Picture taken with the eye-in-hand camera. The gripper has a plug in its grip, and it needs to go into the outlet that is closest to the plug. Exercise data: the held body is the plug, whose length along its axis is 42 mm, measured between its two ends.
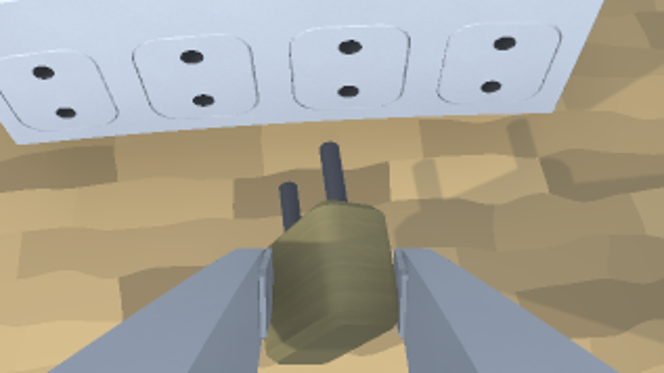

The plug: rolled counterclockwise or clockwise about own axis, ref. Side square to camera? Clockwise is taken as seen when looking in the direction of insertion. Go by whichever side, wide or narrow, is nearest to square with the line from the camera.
Clockwise
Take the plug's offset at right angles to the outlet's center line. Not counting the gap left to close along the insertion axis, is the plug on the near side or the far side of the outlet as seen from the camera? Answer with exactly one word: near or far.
near
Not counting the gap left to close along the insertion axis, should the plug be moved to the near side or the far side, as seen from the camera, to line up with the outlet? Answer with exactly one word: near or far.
far
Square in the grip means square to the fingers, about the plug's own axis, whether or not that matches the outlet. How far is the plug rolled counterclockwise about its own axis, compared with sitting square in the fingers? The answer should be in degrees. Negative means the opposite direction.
-30.9
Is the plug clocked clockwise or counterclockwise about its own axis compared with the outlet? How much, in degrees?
Clockwise, 30.9°
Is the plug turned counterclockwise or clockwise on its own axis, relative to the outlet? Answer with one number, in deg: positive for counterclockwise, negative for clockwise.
-30.9
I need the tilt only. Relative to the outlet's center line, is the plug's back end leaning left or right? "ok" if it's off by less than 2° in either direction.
Right
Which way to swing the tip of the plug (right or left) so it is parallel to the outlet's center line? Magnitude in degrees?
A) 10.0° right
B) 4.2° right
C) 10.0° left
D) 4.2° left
B
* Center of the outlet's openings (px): [349, 70]
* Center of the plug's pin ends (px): [307, 166]
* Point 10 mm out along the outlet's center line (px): [352, 104]
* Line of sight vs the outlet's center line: 54.8°
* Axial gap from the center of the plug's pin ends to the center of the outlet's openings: 27.6 mm
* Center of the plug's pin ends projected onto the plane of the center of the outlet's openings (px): [302, 66]
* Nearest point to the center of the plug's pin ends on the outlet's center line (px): [357, 168]
